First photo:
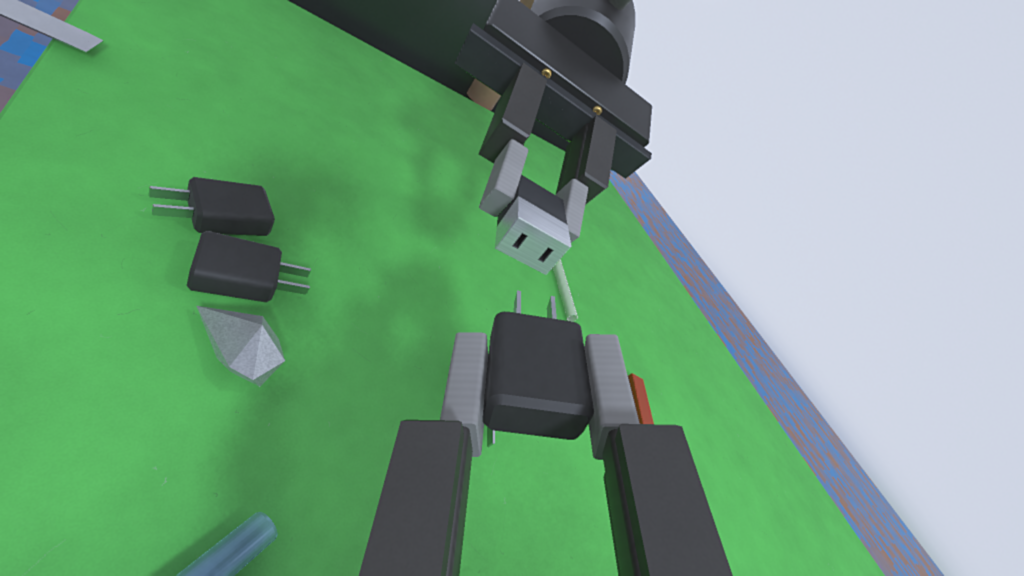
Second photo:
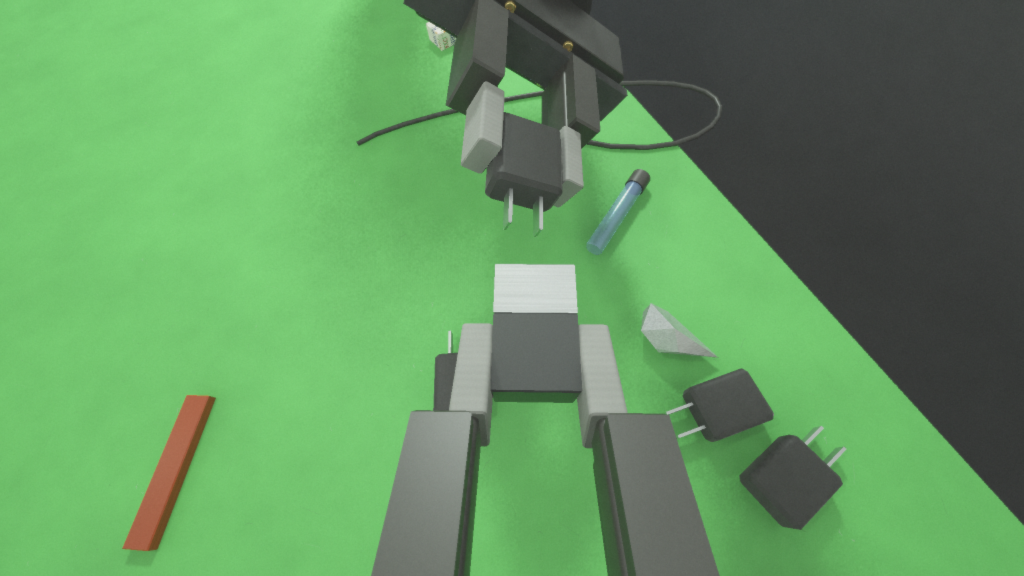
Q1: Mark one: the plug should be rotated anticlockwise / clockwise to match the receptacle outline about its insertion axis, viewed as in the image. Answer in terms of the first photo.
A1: clockwise
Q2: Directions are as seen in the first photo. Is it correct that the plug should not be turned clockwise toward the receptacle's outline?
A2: No
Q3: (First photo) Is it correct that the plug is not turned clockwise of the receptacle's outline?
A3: Yes
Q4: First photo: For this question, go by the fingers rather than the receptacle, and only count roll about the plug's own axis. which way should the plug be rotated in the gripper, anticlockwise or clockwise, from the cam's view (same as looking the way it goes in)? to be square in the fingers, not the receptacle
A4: anticlockwise
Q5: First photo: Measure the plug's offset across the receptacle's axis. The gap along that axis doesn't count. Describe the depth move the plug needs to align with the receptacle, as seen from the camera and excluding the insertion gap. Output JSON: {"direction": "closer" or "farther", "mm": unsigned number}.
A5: {"direction": "closer", "mm": 7.1}
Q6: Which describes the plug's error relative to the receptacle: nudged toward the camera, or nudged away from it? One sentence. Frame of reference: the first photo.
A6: It's nudged away from the camera.
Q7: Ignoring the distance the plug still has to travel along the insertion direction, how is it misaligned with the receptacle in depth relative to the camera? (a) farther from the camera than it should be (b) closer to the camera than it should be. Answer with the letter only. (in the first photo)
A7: a
